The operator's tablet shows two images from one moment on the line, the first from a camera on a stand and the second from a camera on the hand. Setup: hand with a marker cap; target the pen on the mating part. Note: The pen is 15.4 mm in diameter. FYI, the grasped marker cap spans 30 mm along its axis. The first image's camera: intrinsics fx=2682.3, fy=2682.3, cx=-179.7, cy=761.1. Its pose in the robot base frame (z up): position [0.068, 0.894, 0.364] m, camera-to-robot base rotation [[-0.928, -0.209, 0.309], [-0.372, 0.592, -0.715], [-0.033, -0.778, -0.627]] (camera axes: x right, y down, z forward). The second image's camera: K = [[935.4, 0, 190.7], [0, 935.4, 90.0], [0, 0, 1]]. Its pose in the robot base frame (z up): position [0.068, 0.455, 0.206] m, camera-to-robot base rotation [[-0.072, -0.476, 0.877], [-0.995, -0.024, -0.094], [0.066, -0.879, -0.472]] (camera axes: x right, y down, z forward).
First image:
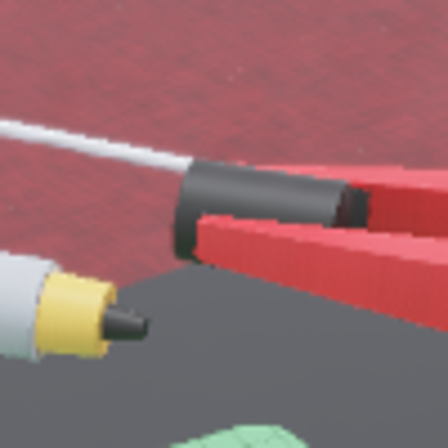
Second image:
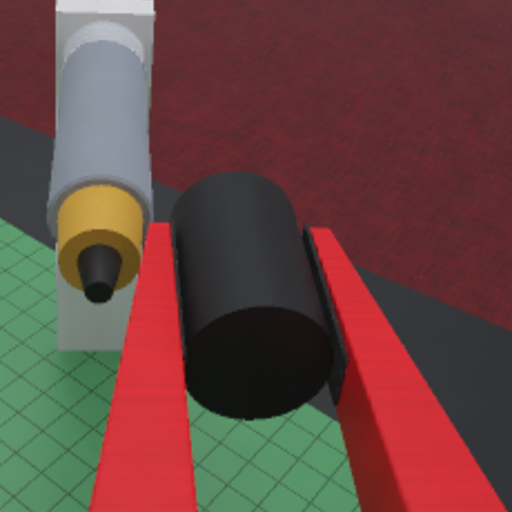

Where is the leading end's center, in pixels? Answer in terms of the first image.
(186, 209)
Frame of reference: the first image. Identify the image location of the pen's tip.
(145, 327)
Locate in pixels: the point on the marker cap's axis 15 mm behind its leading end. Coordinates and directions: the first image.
(262, 220)
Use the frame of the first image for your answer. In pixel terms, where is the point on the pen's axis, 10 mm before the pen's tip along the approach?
(196, 336)
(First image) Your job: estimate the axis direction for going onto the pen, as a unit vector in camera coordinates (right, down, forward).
[-0.93, -0.21, 0.31]
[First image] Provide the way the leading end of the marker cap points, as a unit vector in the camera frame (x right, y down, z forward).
[-0.93, -0.21, 0.31]
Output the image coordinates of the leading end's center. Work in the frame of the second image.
(231, 223)
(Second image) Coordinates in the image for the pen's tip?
(98, 293)
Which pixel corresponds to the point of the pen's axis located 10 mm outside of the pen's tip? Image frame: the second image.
(97, 336)
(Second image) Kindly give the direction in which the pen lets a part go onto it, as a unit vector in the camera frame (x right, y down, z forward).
[-0.07, -0.48, 0.88]
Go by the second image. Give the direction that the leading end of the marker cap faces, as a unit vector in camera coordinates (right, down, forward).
[-0.07, -0.48, 0.88]
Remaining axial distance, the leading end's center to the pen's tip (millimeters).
1.5 mm
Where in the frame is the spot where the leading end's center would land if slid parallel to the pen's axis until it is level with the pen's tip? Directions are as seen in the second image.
(230, 217)
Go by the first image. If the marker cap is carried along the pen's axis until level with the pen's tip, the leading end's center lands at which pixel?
(178, 208)
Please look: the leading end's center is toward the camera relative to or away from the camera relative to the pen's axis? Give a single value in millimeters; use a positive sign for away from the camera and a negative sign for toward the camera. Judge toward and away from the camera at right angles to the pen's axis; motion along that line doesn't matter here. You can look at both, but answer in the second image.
-13.0
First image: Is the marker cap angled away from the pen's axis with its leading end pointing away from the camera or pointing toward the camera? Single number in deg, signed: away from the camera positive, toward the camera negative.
-0.1
